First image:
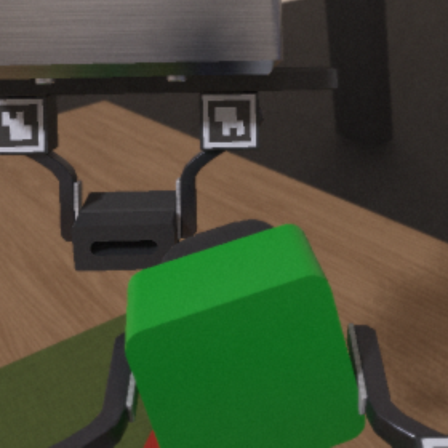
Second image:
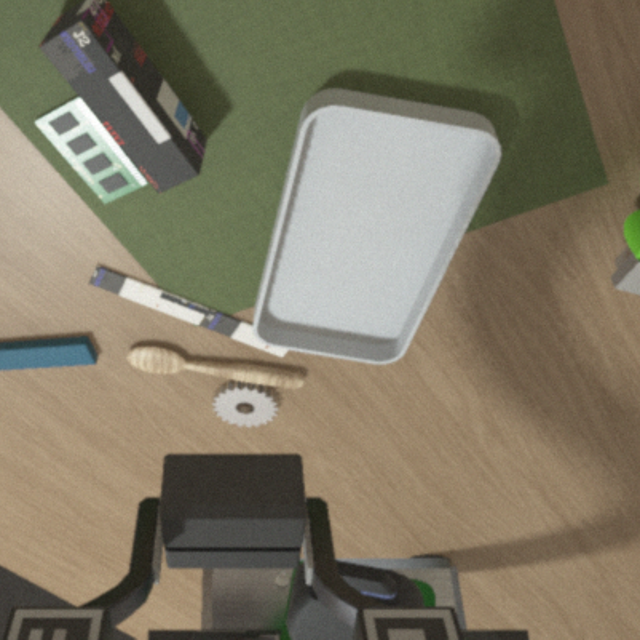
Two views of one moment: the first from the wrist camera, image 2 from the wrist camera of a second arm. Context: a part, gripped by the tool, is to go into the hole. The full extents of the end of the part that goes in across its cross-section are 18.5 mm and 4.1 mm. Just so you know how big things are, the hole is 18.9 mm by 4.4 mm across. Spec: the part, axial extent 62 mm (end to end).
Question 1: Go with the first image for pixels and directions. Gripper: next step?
Tilt the part's back end 7 degrees to the left and 3 degrees away from the viewer, pivoting on its tip. Twist it 14 degrees clockwise, as seen from its back end. Shift the part 0.0243 m to the left and 0.0114 m away from the viewer. Then slide it straight in.

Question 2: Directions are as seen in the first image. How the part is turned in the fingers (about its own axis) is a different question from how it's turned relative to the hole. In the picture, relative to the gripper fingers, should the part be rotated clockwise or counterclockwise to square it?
It should be rotated clockwise.

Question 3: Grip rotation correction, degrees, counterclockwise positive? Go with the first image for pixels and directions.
-14°

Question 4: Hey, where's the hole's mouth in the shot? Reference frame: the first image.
(123, 247)

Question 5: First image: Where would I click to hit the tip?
(216, 232)

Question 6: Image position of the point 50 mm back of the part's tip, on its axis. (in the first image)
(241, 346)

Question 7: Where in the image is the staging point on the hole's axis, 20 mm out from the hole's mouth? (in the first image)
(111, 288)

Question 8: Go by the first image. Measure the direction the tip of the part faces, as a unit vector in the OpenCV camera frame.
[-0.16, -0.23, 0.96]

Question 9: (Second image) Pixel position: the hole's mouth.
(233, 536)

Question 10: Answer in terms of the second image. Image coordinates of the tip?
(353, 570)

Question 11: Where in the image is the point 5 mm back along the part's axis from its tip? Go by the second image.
(353, 580)

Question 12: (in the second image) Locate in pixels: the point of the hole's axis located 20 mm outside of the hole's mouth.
(233, 575)

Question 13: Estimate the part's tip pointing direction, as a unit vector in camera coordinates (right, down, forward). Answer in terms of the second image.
[-0.13, -0.74, -0.65]

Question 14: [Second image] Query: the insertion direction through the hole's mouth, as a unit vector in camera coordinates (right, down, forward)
[0.00, -0.74, -0.67]

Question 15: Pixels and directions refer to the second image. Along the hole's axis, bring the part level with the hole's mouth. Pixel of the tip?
(355, 563)

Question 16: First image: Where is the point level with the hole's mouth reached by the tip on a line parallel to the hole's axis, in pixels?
(217, 226)

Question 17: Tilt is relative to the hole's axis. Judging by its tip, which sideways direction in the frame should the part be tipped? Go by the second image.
Right

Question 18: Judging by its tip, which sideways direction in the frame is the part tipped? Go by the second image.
Left
